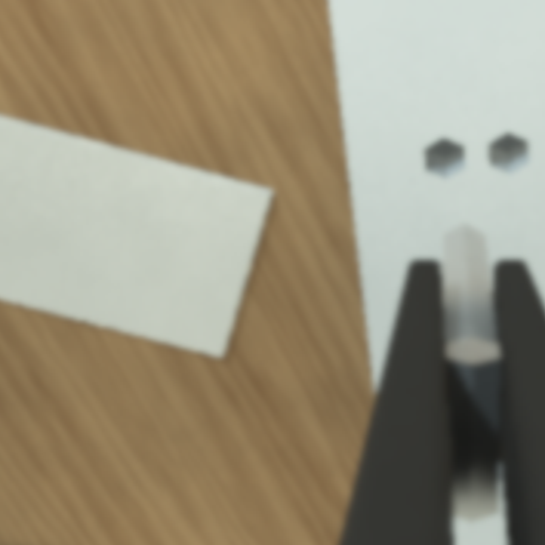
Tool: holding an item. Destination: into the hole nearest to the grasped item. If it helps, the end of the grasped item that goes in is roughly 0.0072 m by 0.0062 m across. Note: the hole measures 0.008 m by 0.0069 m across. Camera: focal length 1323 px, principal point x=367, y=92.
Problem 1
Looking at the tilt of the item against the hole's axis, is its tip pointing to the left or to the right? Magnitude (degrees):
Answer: 0°
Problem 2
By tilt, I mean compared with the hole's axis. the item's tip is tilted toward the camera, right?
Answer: no
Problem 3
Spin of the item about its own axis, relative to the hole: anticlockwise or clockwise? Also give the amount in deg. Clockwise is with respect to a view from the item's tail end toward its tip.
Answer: clockwise, 5°
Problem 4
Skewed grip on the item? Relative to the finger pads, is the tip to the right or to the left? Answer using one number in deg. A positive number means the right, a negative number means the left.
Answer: 1
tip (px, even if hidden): x=464, y=244
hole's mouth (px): x=444, y=158
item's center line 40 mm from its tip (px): x=470, y=359
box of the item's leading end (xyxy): [446, 226, 482, 263]
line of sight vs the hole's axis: 26°
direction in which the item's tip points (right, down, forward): [0.05, -0.23, 0.97]
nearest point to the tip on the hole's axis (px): x=449, y=249
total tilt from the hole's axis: 10°
